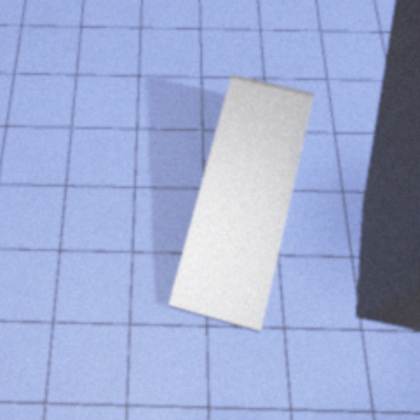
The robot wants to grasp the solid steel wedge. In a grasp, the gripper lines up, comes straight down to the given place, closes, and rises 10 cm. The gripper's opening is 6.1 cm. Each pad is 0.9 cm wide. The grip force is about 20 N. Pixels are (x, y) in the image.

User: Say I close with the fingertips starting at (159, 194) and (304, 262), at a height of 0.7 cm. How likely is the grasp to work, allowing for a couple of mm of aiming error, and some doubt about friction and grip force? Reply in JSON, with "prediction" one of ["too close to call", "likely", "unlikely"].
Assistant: {"prediction": "too close to call"}
